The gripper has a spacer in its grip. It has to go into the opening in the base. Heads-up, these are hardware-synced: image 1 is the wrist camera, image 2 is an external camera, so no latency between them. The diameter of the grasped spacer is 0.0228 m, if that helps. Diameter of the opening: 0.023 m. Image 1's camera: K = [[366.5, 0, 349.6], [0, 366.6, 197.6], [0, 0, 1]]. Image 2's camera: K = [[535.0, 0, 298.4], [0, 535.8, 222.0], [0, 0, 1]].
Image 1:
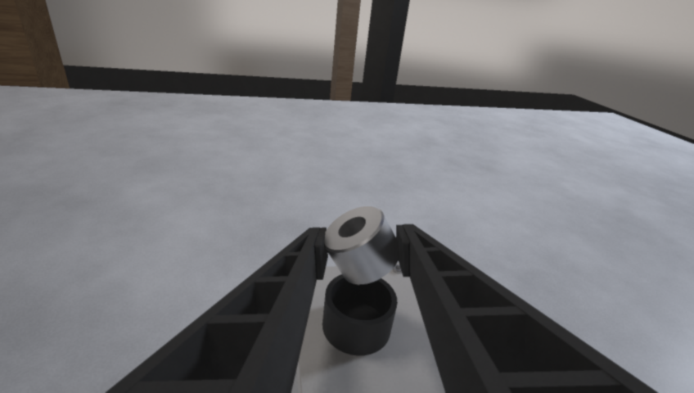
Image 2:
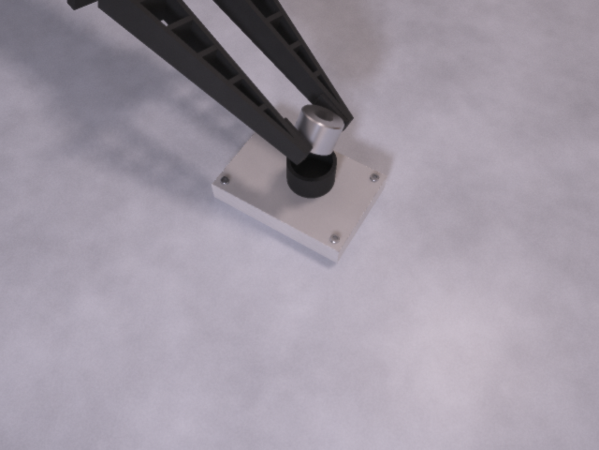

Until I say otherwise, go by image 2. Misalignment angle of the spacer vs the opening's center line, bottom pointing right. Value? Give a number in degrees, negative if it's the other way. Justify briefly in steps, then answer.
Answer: Bottom at x=312, y=142
10 mm back along its center line: x=319, y=125
If it were straight, that would be at x=312, y=129
The difference has a component of 6.7 px right
At about 2.02 px/mm, that's 6.7 / 2.02 = 3.3 mm
Its top leans asin(3.3 / 10) = 19° that way, so its bottom points left
=> -19
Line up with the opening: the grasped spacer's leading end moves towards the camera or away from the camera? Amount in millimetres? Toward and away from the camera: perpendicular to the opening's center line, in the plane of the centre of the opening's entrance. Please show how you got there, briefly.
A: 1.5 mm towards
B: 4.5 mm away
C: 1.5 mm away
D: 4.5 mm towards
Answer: Image 2: bottom at x=312, y=142, opening at x=311, y=160
Image 1: bottom at x=370, y=259, opening at x=361, y=296
Let g be the gap along the axis, d the offset away from image 2's camera, and s the offset to the right in image 2
s ≈ -0.3 mm
In image 2 it looks 9.1 mm out along the axis: 0.6 g + 0.8 d = 9.1
In image 1 it looks 13.0 mm out along the axis: 0.72 g - 0.52 d + 0.47 s = 13.0
Solving: g = 17.2 mm, d = -1.5 mm
=> C
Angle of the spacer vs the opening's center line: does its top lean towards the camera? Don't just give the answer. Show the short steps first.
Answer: If it were straight, the spacer would be seen about 39° from end-on
It's seen about 66° from end-on
Its top leans 66 - 39 = 27° away from the camera, so its bottom points towards the camera
=> no
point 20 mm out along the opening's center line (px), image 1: x=368, y=254
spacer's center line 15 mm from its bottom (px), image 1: x=352, y=227
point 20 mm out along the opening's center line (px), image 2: x=312, y=136
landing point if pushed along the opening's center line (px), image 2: x=311, y=162
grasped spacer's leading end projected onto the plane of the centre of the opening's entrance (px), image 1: x=364, y=294
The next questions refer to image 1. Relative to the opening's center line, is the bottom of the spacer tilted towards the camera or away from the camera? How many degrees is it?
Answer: away, 6 degrees
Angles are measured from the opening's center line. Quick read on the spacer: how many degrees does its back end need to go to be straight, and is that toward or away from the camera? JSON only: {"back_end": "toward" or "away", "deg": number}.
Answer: {"back_end": "away", "deg": 6}
